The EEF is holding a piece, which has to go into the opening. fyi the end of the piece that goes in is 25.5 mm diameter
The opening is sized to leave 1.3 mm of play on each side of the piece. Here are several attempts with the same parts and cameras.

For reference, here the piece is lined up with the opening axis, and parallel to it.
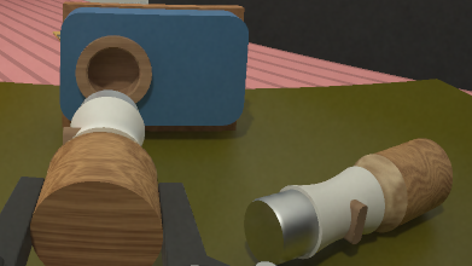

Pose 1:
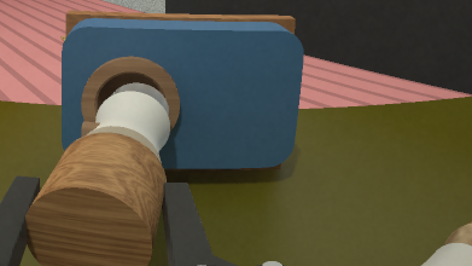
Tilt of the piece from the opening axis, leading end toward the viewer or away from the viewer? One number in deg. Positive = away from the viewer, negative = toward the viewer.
-3
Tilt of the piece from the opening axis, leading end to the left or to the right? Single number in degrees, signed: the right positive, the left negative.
8
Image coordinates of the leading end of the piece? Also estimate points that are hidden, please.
(138, 111)
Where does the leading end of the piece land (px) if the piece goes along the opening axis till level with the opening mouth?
(138, 106)

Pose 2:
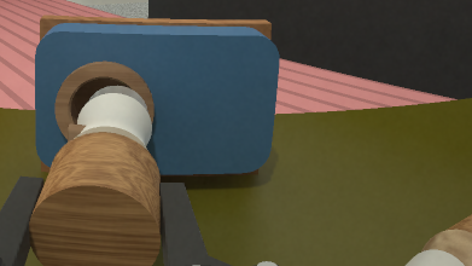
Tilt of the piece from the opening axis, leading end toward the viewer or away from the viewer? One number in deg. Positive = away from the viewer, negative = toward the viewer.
-2
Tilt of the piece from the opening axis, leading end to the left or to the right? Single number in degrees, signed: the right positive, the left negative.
2
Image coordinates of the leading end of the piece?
(116, 113)
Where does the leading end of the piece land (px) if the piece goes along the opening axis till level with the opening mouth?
(117, 111)

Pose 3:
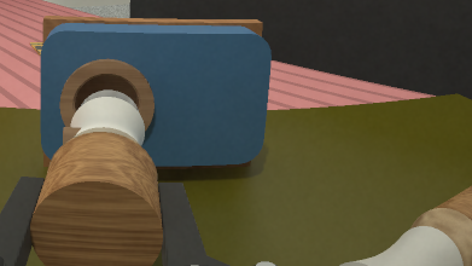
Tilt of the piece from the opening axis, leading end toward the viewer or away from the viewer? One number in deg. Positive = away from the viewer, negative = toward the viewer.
0
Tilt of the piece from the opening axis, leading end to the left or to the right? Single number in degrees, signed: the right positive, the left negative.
3
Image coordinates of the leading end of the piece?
(108, 118)
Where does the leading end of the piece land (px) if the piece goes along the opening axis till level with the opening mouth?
(108, 107)

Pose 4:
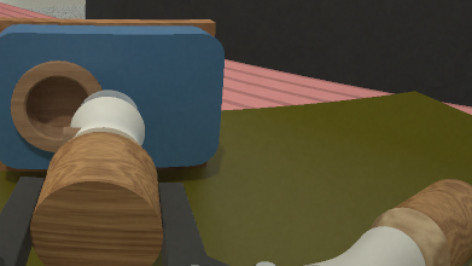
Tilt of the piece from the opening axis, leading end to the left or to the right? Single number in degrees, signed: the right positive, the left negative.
7
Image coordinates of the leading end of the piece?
(108, 118)
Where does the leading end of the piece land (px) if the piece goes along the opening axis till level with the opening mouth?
(106, 109)

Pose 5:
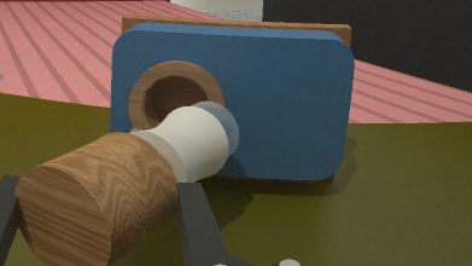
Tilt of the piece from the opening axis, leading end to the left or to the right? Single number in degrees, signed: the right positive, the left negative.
20
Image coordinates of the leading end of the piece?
(210, 131)
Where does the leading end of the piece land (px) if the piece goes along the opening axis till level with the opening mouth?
(213, 120)
